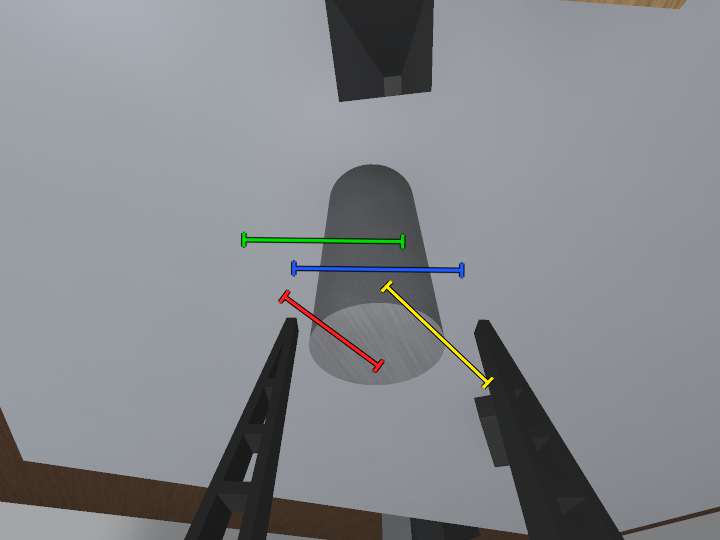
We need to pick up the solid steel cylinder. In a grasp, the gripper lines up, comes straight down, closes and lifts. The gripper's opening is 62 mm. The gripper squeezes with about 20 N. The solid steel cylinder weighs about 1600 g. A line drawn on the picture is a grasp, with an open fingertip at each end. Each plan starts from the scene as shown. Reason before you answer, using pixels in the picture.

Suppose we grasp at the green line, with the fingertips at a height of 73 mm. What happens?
Open fingertips: (243, 239) and (402, 241)
Way in: a finger hits the solid steel cylinder at (410, 307).
Answer: A finger hits the solid steel cylinder on the way in.

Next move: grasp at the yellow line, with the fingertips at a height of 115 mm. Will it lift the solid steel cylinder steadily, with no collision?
Open fingertips: (386, 286) and (487, 382)
Way in: clear.
Between the pads: nothing. They close 10 mm short of it.
Answer: No.
